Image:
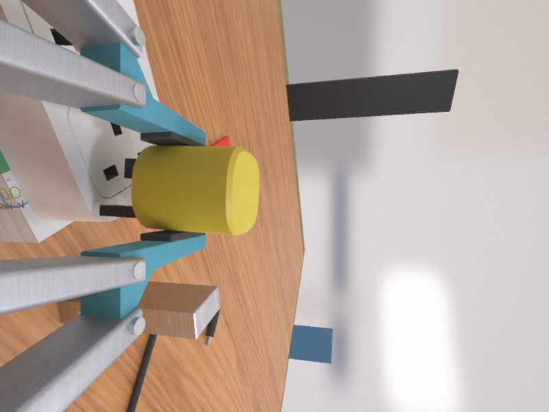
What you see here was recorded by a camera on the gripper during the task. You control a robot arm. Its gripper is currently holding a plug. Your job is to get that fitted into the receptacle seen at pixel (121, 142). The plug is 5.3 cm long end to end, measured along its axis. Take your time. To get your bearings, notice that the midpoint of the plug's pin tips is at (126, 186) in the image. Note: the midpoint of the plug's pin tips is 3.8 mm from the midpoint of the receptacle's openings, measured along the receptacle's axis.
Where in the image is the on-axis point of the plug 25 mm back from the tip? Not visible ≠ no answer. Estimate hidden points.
(181, 189)

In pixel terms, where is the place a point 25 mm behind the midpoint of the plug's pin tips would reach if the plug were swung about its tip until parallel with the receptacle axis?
(180, 186)

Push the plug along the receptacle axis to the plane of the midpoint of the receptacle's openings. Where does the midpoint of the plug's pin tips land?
(118, 186)

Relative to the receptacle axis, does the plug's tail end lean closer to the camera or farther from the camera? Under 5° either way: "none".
none

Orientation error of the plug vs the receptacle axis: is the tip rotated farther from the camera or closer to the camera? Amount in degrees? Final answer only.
1° closer

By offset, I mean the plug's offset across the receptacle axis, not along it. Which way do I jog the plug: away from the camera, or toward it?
away

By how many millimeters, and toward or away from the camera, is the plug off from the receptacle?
4 mm toward the camera.

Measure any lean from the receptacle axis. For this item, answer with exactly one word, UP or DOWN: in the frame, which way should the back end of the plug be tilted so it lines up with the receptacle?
UP

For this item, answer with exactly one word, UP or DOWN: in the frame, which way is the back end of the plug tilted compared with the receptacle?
DOWN

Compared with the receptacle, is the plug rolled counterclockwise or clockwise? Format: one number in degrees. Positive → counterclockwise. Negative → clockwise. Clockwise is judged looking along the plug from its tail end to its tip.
-26

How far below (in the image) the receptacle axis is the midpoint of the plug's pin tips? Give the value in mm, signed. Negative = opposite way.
18
